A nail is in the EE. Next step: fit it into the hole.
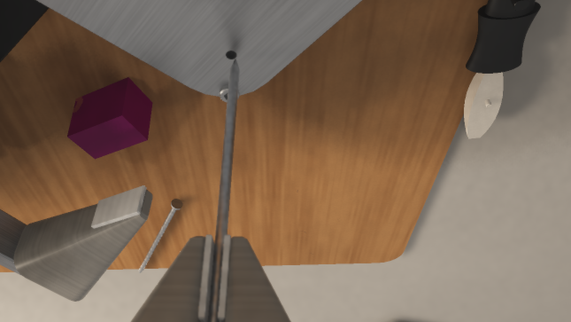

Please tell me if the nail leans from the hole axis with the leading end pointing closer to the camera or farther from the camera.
Closer

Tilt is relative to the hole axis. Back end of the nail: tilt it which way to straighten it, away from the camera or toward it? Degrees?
Toward the camera, 3°

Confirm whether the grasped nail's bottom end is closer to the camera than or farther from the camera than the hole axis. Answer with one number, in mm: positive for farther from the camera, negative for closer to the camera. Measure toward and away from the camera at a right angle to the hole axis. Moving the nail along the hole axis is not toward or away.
0.4

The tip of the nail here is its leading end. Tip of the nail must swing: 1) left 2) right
1

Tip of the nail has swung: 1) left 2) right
2
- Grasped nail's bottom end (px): (235, 59)
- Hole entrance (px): (231, 55)
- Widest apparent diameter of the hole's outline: 11 px
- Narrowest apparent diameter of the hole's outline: 9 px
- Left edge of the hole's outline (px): (225, 54)
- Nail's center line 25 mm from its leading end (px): (228, 145)
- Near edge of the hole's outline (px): (231, 50)
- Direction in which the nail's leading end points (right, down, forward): [0.02, -0.87, 0.49]
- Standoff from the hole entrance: 0.9 mm
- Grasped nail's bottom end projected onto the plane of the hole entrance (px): (235, 56)
